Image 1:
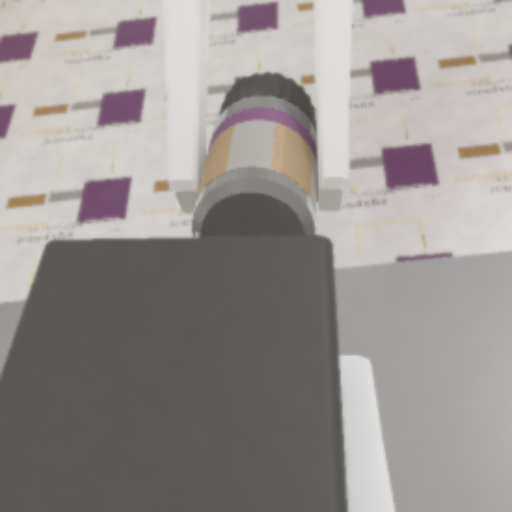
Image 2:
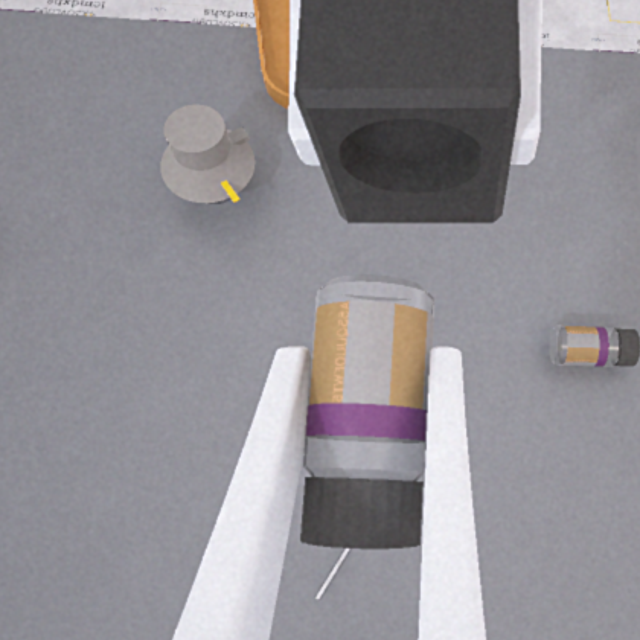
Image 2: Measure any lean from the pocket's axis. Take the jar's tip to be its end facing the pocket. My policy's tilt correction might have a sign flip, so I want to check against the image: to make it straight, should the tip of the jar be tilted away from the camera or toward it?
The tip should be tilted away from the camera.

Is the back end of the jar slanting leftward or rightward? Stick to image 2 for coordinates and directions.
It slants leftward.

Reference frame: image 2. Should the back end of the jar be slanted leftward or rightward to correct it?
It should be slanted rightward.

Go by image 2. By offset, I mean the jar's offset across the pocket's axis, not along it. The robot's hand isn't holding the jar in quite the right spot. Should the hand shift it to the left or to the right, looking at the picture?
It should shift it to the right.

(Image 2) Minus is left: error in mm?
-7 mm

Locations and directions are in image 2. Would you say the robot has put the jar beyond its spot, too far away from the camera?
Yes

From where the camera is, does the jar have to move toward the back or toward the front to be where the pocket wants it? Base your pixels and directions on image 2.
front
